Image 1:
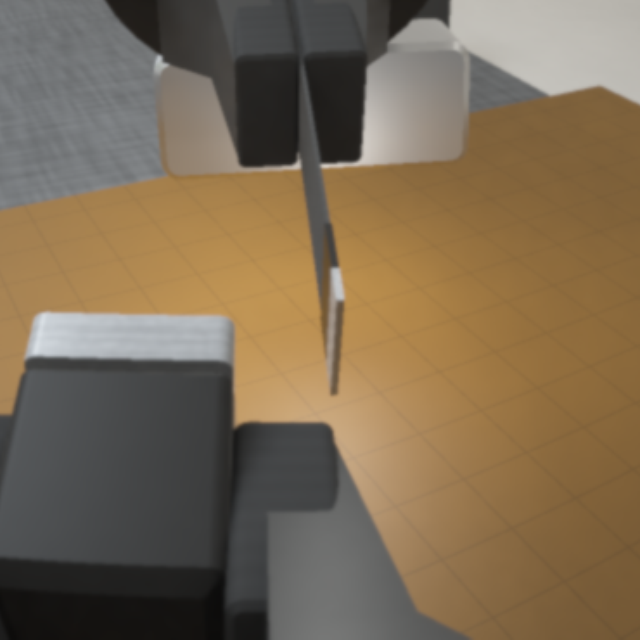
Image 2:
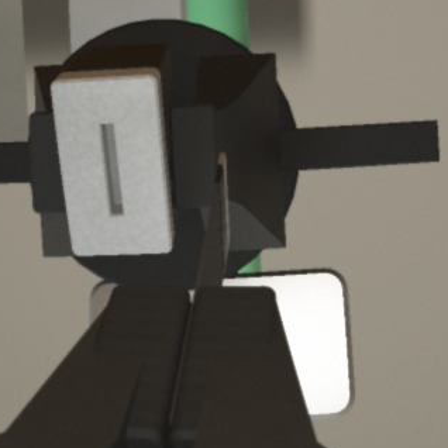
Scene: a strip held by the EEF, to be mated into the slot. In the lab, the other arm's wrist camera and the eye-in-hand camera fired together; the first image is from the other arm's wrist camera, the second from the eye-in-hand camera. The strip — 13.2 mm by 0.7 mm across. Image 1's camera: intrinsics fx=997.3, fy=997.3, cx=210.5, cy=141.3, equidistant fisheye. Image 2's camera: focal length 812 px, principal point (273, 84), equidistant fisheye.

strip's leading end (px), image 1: (337, 350)
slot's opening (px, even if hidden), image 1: (145, 426)
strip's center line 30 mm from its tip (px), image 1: (307, 148)
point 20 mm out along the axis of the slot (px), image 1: (162, 272)
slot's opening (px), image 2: (111, 170)
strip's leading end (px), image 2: (225, 196)
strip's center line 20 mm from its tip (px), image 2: (213, 269)
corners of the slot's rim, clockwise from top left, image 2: (100, 124), (113, 123), (123, 214), (111, 215)
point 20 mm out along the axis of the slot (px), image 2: (88, 226)
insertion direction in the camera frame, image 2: [-0.04, -0.25, 0.97]
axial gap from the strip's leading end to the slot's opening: 7.6 mm
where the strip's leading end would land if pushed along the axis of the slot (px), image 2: (226, 176)
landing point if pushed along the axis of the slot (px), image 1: (341, 414)
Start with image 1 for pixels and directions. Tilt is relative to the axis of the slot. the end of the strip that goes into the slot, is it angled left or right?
right
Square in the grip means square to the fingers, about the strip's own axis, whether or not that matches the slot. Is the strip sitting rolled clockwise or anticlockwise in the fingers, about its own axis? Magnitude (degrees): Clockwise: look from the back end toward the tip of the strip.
0°
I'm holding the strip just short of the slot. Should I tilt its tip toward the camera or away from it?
Toward the camera.
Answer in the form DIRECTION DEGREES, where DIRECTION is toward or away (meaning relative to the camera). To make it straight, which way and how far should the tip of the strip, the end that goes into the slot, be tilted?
toward 2
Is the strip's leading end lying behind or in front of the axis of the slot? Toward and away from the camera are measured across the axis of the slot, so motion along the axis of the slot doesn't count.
in front
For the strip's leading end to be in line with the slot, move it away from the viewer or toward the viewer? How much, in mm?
away, 2.1 mm
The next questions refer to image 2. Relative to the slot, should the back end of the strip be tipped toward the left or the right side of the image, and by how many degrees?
Toward the right side, 2 degrees
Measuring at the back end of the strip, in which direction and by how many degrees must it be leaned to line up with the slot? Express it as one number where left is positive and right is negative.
-2°
